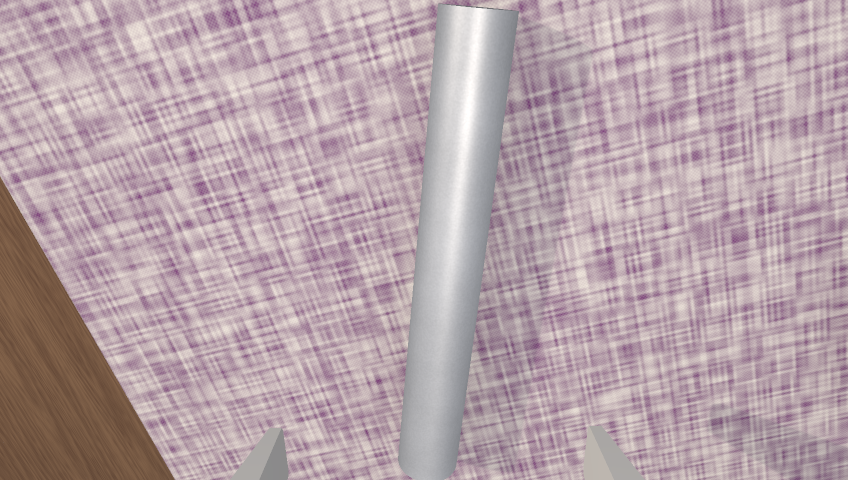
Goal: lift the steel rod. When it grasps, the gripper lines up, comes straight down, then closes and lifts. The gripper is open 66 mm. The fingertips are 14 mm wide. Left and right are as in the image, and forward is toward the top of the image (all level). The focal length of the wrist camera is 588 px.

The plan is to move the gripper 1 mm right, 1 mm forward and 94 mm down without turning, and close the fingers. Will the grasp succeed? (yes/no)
yes

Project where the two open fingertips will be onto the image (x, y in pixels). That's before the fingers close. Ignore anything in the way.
(345, 264) and (525, 262)

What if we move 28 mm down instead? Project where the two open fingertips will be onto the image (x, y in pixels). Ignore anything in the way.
(309, 374) and (559, 372)

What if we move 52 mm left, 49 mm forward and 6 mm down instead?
(7, 233) and (339, 229)
